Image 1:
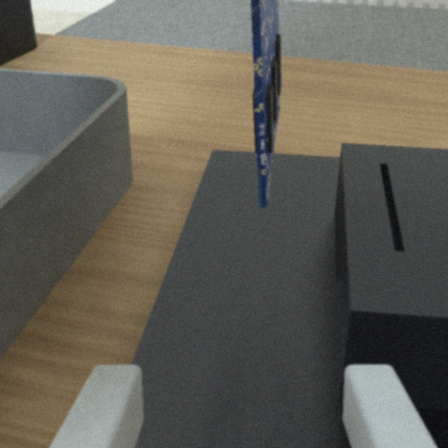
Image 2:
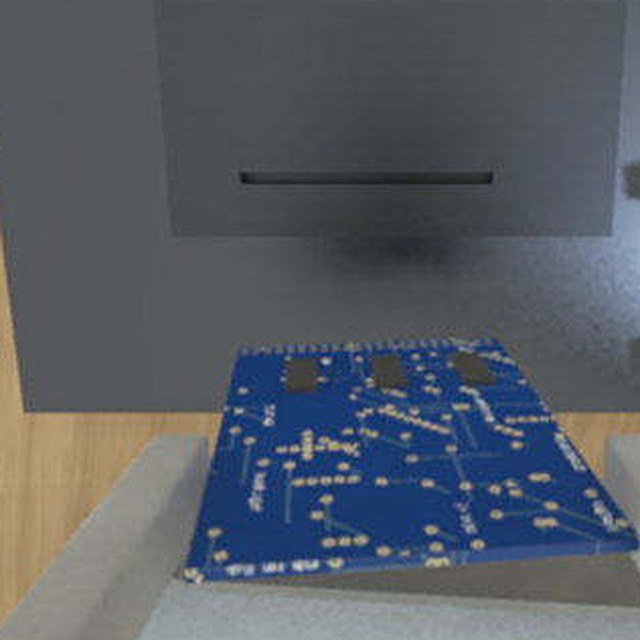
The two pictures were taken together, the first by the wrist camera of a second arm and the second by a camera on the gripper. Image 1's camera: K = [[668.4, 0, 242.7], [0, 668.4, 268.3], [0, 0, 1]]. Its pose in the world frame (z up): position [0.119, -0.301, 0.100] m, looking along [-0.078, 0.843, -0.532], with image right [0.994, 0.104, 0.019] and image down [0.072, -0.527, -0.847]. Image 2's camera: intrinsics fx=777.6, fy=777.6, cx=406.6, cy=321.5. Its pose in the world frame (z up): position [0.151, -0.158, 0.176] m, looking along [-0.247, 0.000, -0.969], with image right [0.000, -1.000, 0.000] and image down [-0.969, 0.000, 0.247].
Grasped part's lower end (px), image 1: (270, 152)
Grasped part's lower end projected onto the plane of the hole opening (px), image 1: (268, 196)

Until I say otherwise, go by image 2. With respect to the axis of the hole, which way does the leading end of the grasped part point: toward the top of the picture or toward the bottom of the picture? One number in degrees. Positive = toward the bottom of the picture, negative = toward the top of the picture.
-3.2

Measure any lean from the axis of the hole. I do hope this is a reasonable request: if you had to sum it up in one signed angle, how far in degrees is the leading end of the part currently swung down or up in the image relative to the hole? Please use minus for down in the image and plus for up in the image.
+3.2°
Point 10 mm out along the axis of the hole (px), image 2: (363, 181)
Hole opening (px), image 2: (366, 178)
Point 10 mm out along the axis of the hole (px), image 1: (396, 164)
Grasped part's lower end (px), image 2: (370, 346)
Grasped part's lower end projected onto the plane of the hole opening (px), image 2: (372, 330)
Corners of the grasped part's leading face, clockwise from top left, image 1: (274, 109), (280, 109), (266, 206), (259, 206)
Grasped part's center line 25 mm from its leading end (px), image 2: (382, 399)
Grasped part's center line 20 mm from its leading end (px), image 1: (268, 71)
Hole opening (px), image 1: (390, 202)

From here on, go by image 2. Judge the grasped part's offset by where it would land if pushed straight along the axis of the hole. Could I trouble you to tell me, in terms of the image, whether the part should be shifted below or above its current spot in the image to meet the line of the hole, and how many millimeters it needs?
Above, 29.8 mm

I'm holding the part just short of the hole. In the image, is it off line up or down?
down
